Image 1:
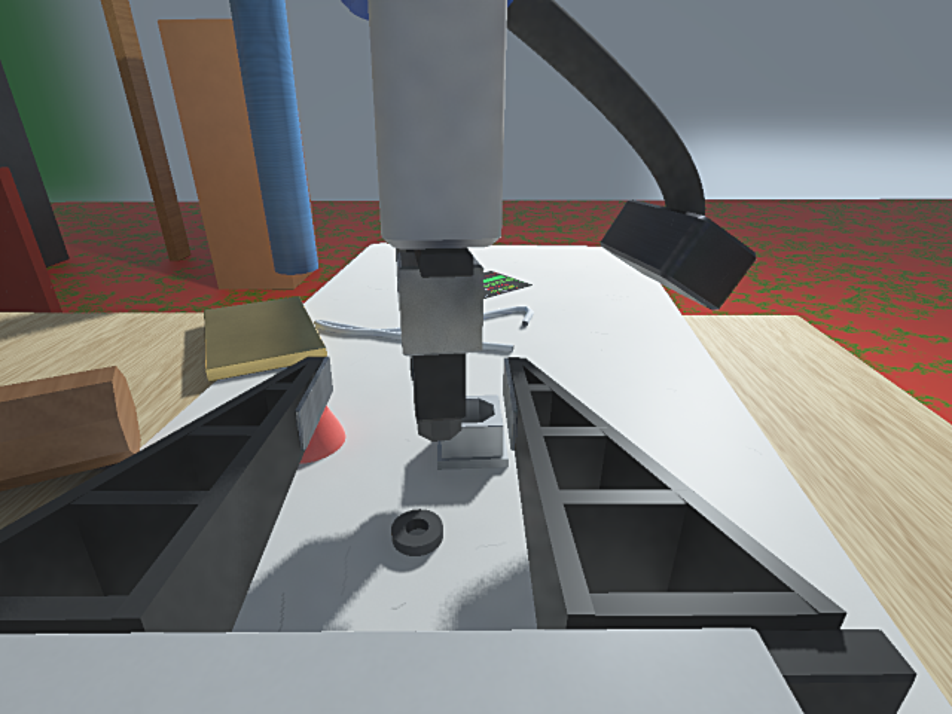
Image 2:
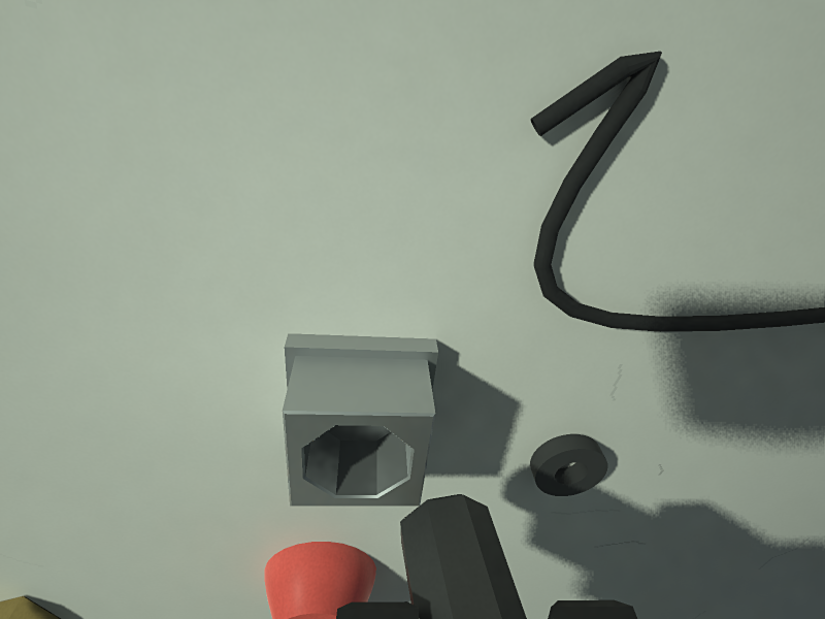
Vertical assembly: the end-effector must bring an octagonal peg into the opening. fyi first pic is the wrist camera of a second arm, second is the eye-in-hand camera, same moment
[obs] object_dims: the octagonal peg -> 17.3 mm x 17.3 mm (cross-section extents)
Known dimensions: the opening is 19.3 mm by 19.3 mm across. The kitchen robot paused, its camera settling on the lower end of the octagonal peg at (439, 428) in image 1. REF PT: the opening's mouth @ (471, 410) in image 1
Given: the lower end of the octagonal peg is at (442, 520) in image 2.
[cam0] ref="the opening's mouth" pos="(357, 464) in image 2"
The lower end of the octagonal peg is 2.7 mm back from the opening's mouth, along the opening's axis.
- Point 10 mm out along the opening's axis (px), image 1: (470, 390)
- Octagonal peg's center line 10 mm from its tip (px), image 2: (455, 571)
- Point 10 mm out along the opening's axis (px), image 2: (355, 513)
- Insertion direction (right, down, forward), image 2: [-0.07, -0.54, 0.84]
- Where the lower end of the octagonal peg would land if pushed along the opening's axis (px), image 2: (441, 508)
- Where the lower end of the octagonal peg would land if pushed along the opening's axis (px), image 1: (439, 433)
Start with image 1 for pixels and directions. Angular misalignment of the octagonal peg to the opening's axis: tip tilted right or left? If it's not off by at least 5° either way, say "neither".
neither
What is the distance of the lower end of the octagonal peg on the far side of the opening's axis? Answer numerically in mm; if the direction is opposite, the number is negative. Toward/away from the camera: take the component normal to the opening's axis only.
-17.3
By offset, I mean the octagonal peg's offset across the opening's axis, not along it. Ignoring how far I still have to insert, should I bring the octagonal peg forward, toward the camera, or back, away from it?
I should bring it back.
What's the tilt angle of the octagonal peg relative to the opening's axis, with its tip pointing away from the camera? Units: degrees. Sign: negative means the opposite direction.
6
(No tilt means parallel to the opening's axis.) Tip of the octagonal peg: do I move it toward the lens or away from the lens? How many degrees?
Toward the lens, 6°
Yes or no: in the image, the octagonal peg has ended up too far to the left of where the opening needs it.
Yes
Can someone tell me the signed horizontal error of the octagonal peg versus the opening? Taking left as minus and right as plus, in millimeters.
-13.4 mm
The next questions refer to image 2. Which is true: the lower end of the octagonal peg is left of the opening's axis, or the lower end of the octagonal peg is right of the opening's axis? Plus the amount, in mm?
15.7 mm right
